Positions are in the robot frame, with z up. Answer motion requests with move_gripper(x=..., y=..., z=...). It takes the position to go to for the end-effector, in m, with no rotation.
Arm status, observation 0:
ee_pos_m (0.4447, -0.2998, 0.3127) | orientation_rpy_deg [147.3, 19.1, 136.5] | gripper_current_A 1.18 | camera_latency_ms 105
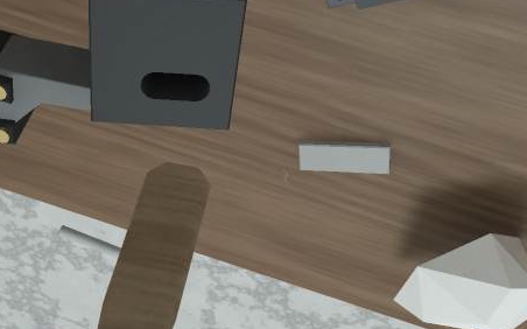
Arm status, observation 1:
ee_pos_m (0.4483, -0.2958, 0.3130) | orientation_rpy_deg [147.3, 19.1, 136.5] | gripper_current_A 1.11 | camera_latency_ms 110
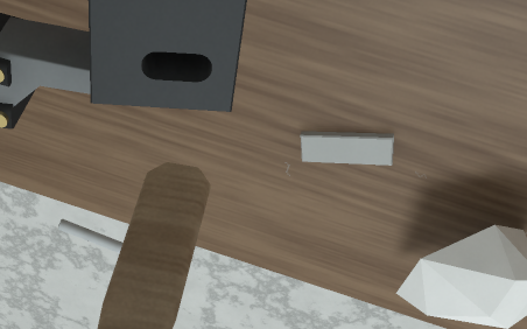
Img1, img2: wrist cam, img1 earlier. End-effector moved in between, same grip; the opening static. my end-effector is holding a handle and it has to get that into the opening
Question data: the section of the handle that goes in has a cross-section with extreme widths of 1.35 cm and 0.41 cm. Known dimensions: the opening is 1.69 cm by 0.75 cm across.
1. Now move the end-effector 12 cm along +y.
move_gripper(x=0.4483, y=-0.1758, z=0.3130)
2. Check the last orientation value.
[147.3, 19.1, 136.5]
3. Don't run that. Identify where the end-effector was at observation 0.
(0.4447, -0.2998, 0.3127)
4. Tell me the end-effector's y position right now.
-0.2958
